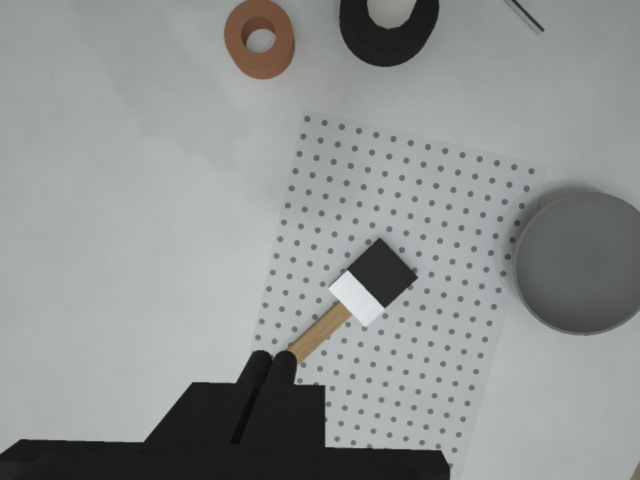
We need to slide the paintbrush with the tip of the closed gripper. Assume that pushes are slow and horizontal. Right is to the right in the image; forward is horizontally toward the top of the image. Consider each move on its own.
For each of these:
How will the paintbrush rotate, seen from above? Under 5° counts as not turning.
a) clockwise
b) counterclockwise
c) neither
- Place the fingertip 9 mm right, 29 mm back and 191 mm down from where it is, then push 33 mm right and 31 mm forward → a
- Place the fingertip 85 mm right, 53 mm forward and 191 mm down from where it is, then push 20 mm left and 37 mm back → c
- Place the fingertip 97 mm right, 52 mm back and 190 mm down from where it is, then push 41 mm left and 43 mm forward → b
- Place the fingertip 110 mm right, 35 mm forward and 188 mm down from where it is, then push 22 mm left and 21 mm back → c
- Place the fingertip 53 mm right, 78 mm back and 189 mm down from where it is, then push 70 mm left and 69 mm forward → a
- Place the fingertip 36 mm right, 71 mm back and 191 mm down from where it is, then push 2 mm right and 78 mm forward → a
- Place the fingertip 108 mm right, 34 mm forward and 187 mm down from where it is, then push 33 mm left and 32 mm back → c
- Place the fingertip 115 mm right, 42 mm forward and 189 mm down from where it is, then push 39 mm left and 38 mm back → c
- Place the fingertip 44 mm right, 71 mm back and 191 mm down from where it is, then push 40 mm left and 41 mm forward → a
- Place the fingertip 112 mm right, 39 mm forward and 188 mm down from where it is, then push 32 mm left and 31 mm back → c
